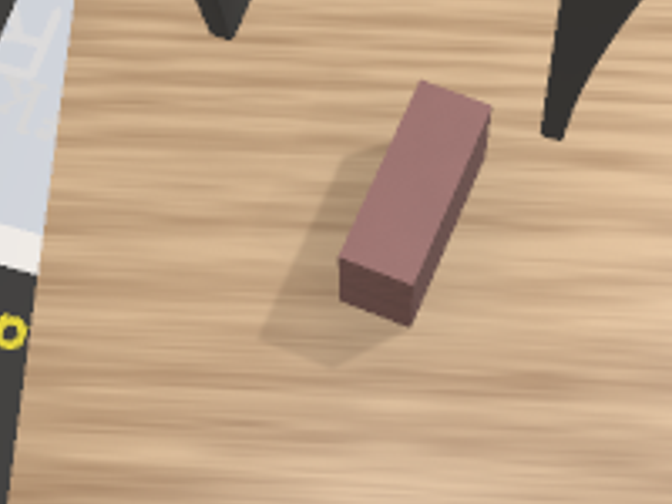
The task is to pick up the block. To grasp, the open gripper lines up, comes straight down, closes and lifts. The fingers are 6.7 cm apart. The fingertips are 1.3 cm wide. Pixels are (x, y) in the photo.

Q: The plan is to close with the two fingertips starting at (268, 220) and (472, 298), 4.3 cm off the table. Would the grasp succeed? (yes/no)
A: no
